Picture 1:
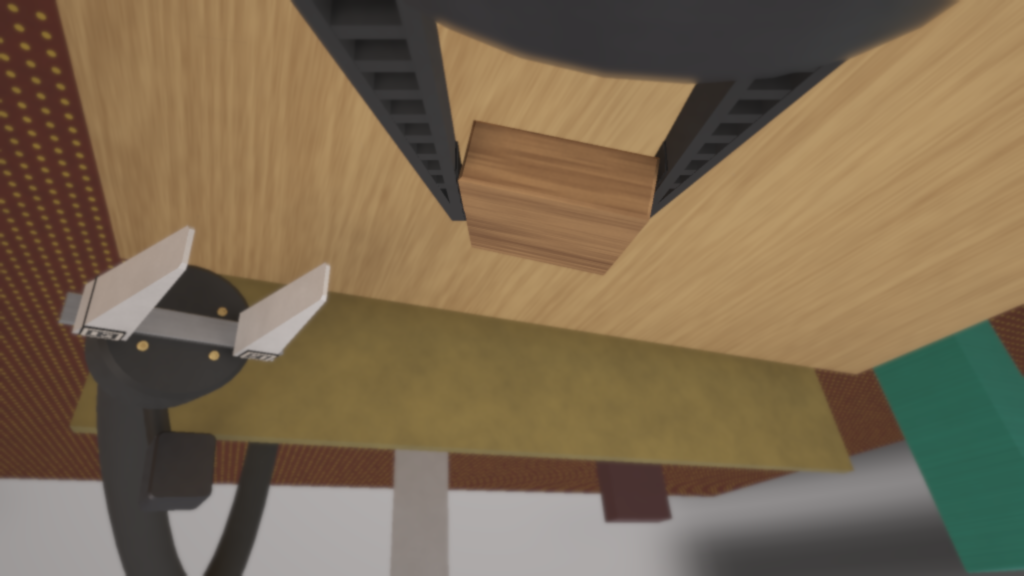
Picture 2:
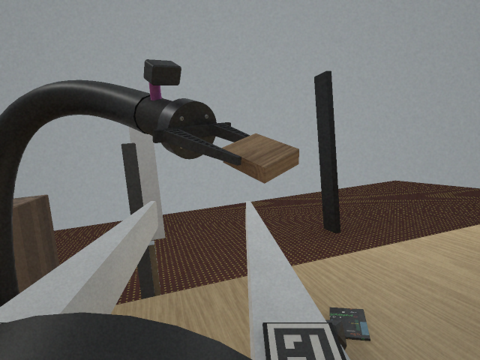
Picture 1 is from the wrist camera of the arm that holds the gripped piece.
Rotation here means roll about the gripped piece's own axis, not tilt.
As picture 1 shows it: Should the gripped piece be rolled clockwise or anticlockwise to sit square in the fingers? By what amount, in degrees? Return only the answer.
anticlockwise, 13°
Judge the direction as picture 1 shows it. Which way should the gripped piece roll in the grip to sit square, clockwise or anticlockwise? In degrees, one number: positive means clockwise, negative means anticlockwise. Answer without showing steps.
-13
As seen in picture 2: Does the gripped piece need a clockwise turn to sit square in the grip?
yes
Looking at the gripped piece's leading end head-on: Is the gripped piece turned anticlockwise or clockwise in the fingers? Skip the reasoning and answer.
anticlockwise
